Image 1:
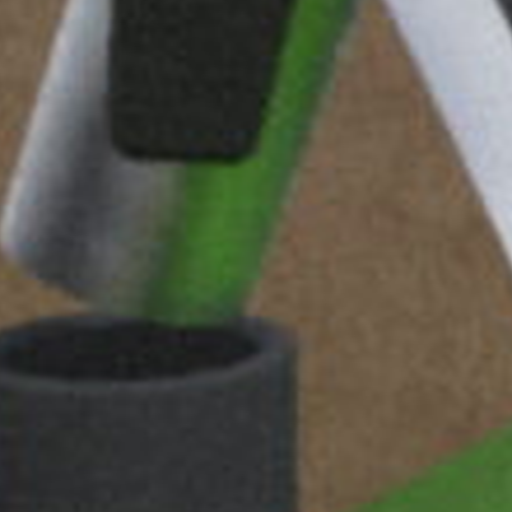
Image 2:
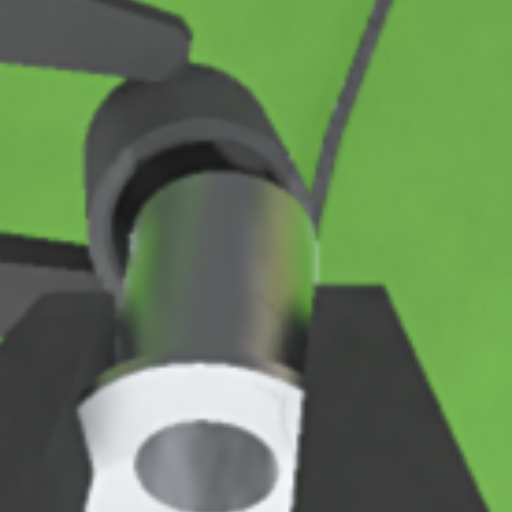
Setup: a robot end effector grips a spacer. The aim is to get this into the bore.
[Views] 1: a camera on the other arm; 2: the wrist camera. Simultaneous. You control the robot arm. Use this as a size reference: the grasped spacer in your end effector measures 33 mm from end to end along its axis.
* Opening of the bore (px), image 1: (129, 343)
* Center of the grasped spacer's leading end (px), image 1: (124, 264)
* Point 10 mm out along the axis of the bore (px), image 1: (123, 218)
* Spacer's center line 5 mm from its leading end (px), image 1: (143, 207)
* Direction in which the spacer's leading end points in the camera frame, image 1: [-0.35, 0.80, 0.49]
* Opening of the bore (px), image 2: (201, 230)
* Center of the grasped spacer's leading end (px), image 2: (224, 246)
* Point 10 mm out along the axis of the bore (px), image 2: (210, 260)
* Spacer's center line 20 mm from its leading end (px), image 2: (213, 373)
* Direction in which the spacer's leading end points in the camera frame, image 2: [-0.05, -0.71, 0.70]
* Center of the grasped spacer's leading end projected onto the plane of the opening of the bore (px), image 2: (218, 228)
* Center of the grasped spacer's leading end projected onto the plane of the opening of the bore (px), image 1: (127, 337)
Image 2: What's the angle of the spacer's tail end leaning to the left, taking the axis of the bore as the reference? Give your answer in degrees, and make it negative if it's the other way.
15
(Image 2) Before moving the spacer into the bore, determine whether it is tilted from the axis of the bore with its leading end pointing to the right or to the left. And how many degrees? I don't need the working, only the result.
15° right
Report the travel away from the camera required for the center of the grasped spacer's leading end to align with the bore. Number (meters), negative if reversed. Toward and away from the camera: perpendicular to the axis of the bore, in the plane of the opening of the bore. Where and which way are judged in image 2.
-0.0005
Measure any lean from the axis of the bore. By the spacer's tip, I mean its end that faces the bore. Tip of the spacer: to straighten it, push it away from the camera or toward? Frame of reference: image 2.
Away
